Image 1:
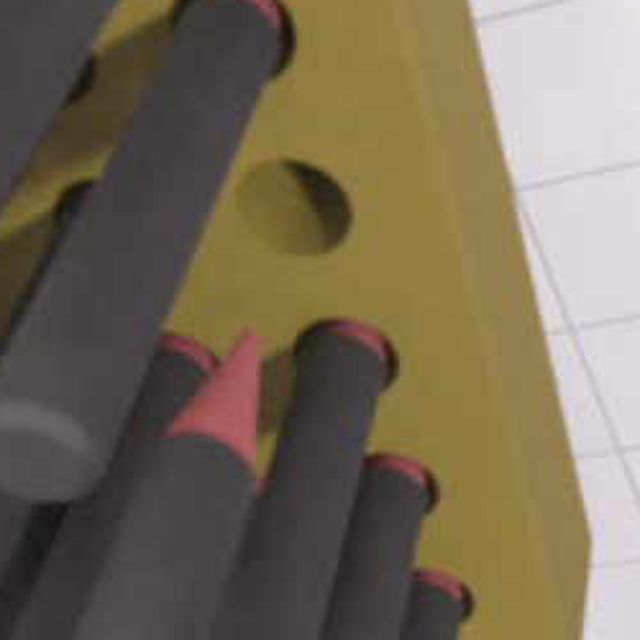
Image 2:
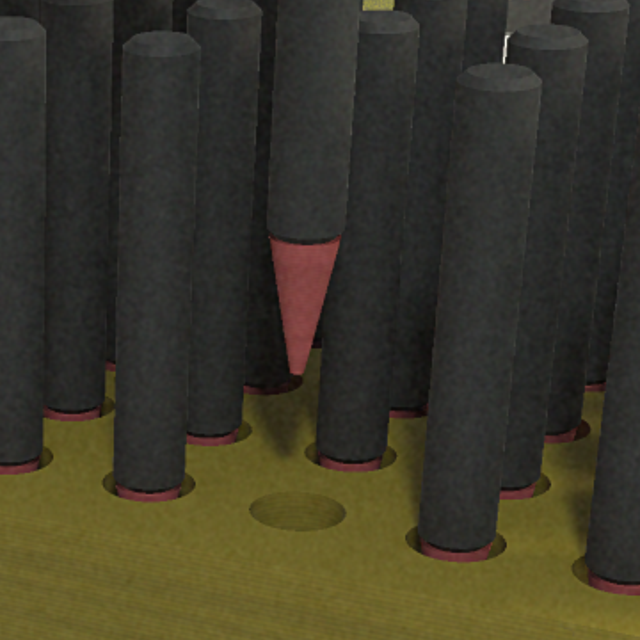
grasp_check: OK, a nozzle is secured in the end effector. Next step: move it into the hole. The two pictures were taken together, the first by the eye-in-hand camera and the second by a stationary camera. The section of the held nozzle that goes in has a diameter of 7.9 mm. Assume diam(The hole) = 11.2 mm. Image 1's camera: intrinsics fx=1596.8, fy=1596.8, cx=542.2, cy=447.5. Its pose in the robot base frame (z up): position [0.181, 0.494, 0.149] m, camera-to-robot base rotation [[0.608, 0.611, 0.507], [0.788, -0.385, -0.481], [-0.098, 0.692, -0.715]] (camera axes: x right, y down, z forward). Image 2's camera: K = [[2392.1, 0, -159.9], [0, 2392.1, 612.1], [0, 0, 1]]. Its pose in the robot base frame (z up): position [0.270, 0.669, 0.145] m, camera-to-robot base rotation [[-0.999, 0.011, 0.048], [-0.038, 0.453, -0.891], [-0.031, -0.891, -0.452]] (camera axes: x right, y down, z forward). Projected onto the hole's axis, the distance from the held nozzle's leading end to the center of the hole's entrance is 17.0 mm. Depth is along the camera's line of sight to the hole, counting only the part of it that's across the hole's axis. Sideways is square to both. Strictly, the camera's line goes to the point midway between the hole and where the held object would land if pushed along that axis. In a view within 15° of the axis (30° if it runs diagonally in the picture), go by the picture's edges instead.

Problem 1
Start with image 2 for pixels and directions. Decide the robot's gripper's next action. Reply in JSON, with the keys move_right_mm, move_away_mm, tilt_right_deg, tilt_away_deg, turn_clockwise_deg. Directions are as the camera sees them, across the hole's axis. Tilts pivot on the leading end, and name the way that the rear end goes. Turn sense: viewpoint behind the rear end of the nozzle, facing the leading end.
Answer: {"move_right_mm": 1.0, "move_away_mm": -0.9, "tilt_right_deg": 0, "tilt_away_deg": 0, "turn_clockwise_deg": 0}
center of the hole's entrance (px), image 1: (294, 209)
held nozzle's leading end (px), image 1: (251, 335)
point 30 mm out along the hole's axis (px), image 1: (216, 425)
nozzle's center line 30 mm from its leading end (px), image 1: (158, 594)
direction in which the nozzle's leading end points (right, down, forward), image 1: [0.10, -0.69, 0.72]
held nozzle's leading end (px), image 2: (297, 371)
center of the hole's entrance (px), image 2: (297, 511)
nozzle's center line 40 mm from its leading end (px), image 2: (317, 20)
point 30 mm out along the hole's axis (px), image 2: (312, 266)
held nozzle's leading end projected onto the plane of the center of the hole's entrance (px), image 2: (289, 507)
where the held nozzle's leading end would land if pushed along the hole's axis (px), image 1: (292, 220)
